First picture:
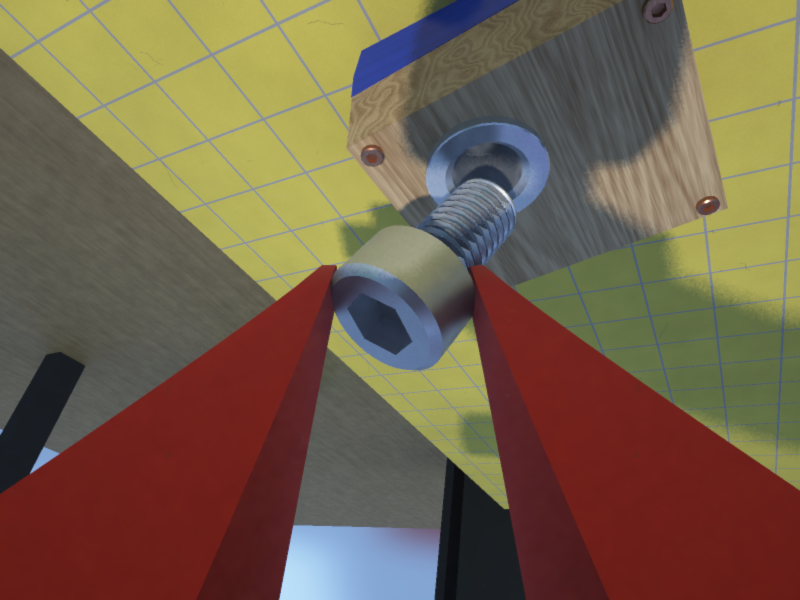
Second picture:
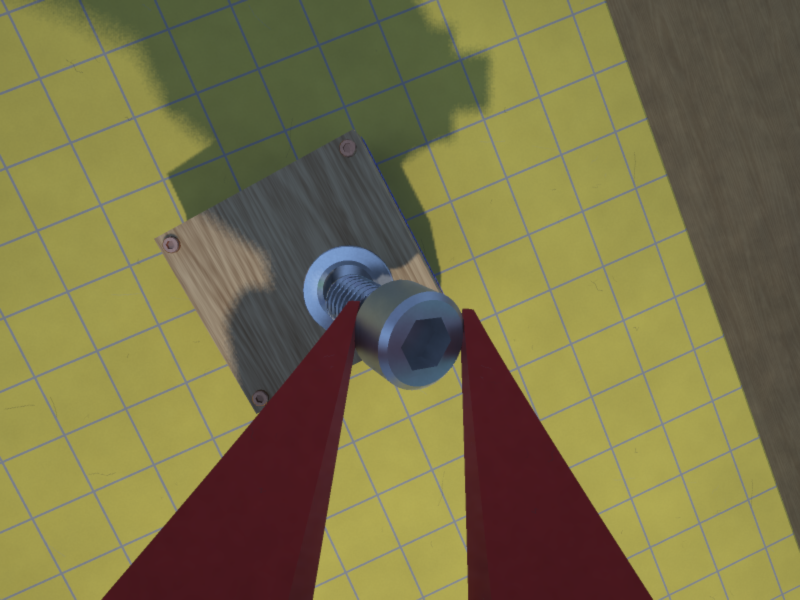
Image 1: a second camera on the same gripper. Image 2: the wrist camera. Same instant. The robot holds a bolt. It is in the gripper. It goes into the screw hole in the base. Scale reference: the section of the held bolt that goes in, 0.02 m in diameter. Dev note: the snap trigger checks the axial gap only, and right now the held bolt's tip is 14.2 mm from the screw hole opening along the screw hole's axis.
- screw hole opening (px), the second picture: (348,291)
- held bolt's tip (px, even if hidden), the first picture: (486,208)
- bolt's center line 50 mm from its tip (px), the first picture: (384,318)
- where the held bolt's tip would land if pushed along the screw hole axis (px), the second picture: (353,292)
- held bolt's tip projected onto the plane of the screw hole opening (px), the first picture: (481,176)
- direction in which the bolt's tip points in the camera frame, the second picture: [-0.52, -0.24, 0.82]
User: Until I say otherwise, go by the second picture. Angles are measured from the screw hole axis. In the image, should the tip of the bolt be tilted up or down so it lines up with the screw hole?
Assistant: down
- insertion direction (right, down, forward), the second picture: [0.03, -0.15, 0.99]
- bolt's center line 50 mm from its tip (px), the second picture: (422,341)
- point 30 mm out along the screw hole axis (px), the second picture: (337,305)
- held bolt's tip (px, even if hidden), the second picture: (348,298)
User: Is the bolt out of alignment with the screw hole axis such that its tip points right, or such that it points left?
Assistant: left
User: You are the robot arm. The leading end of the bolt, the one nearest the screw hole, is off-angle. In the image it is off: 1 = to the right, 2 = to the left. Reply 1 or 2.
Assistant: 2
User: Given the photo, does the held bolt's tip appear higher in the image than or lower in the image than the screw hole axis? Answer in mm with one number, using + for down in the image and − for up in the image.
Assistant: 0.4
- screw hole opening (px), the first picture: (487,177)
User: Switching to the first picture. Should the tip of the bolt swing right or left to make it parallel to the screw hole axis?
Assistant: left
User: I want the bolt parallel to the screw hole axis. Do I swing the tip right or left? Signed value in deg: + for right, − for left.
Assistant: -31
